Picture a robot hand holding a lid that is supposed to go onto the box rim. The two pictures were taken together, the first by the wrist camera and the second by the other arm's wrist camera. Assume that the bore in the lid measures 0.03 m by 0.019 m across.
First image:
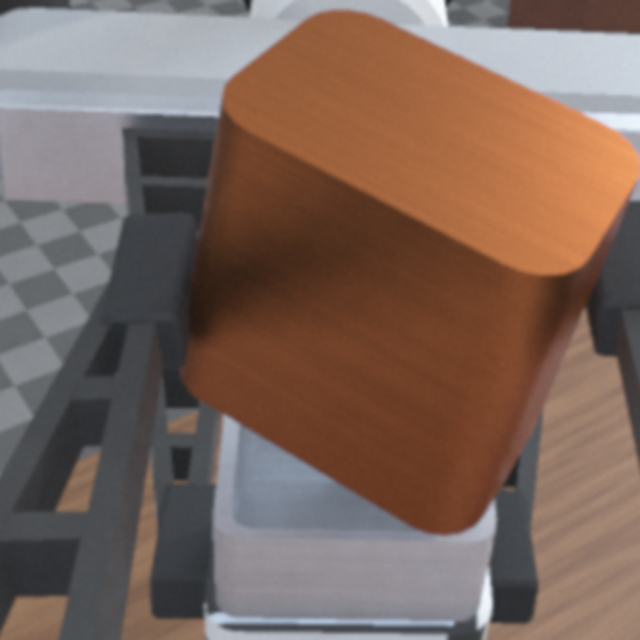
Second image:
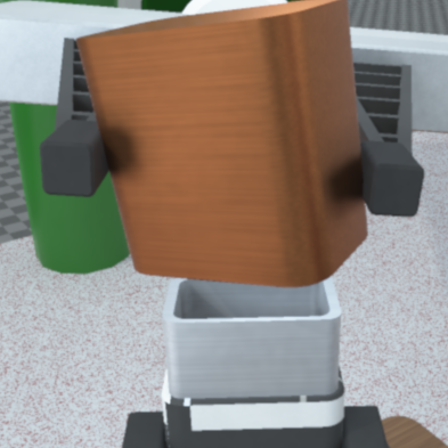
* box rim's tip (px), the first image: (355, 465)
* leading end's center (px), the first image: (361, 386)
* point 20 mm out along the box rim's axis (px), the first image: (366, 333)
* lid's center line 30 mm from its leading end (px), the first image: (424, 166)
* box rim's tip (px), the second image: (251, 296)
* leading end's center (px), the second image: (250, 250)
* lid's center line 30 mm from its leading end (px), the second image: (216, 52)
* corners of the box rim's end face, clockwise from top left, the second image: (171, 276), (330, 273), (343, 318), (160, 323)
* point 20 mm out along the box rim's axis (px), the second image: (249, 180)
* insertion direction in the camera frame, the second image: [0.00, 0.90, 0.44]
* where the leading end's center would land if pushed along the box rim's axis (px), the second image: (251, 303)
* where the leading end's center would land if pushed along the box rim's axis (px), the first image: (356, 445)
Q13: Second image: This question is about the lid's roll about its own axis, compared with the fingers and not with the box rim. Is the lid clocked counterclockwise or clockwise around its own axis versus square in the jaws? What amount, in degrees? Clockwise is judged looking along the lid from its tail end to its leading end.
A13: clockwise, 29 degrees
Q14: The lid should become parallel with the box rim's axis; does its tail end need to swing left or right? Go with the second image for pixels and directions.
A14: right
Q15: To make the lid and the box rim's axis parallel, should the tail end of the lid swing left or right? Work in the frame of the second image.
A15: right
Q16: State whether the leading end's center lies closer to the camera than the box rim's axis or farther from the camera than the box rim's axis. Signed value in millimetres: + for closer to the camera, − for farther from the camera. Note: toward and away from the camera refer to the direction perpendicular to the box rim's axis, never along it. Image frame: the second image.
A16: 2.6
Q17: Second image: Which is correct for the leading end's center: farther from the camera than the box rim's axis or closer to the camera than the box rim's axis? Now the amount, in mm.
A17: closer, 2.6 mm
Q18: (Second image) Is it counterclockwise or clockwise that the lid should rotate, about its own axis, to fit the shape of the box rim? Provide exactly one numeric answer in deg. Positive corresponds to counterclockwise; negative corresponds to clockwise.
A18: 29
